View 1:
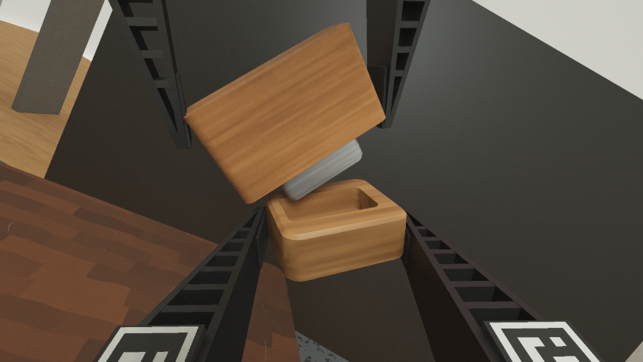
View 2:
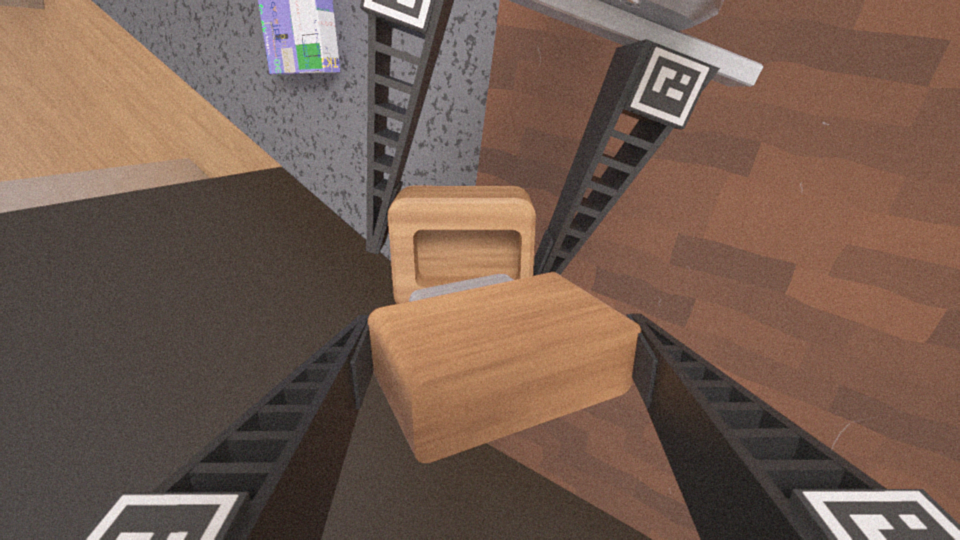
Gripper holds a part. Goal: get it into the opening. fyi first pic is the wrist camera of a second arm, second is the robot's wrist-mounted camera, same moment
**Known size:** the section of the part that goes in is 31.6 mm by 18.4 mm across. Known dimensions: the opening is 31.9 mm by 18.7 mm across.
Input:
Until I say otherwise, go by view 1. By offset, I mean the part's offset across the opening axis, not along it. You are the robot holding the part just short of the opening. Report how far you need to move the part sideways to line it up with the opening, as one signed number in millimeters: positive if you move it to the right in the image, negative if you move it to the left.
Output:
+2.2 mm
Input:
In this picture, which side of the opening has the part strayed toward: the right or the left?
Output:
It has strayed toward the left.
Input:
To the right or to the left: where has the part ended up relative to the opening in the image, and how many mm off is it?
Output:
To the left, 2.2 mm
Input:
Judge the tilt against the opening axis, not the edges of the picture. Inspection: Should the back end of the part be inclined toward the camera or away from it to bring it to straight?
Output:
The back end should be inclined 9° away from the camera.
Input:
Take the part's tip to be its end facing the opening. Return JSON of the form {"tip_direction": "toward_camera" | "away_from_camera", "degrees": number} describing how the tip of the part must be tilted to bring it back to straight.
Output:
{"tip_direction": "toward_camera", "degrees": 9}
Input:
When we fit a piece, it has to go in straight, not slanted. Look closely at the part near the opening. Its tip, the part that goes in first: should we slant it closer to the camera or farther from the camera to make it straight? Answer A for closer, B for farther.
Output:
A
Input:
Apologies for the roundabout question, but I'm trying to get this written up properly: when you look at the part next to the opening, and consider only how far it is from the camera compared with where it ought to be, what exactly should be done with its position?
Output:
Move it closer to the camera
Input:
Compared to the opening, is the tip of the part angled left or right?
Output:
Right.
